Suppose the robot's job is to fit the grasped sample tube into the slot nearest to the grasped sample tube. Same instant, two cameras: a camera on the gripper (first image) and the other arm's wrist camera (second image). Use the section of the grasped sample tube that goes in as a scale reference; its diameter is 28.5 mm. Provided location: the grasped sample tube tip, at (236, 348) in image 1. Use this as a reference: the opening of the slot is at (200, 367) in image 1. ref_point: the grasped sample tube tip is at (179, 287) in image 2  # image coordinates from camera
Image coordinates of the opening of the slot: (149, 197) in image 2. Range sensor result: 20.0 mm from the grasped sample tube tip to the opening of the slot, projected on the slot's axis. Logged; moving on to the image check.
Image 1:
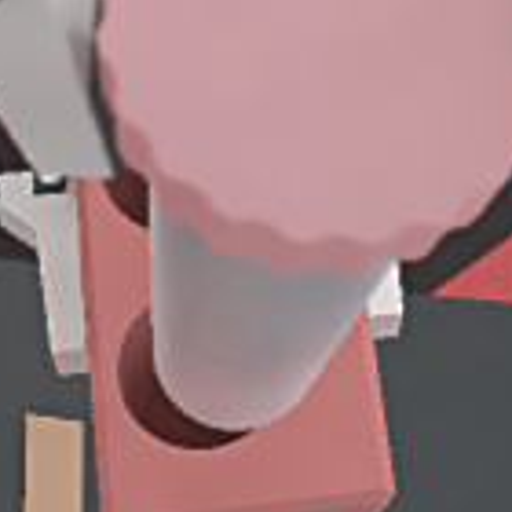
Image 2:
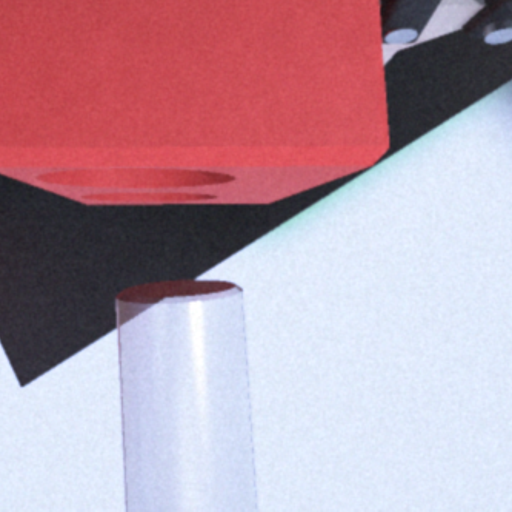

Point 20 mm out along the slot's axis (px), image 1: (196, 342)
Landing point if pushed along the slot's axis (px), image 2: (178, 197)
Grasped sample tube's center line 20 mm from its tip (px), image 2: (184, 381)

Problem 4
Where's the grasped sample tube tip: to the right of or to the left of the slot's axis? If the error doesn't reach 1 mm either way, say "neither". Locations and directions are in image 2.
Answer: Right

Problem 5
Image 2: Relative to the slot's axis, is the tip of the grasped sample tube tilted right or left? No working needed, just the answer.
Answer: Left

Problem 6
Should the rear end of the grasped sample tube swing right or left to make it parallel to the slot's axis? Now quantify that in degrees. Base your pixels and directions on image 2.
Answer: Left, 3°
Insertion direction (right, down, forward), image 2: [0.00, -0.98, 0.18]

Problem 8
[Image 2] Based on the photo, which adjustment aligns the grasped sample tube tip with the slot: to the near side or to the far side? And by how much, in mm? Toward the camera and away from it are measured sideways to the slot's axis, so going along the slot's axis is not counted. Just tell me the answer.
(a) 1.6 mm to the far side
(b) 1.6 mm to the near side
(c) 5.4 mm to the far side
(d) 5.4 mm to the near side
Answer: b
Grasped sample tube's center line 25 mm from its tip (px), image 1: (244, 319)
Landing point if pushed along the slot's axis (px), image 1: (236, 372)

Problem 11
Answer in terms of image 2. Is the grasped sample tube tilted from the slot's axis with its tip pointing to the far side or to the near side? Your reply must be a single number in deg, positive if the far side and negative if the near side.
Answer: -3

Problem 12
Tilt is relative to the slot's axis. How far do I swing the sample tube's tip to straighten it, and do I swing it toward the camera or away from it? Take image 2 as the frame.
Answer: 3°, away from the camera
